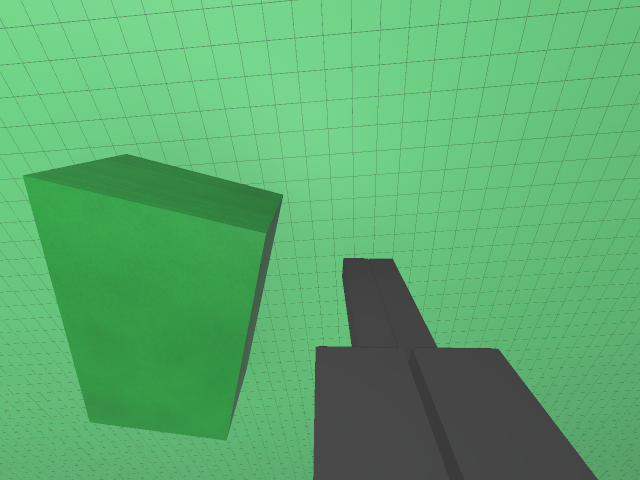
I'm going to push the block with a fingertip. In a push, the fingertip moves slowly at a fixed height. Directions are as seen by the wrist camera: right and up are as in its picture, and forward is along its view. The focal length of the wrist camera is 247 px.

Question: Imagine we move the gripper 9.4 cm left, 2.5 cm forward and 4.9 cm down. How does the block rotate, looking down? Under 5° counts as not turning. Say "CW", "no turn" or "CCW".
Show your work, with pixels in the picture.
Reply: The push goes from (366, 265) to (181, 353).
In the picture, it goes mostly left.
The center of mass is at (182, 313). Projected to the push's height, it's at (190, 302).
The push's line passes below the center of mass.
Pushing left, below the center of mass, turns it clockwise.
Answer: CW
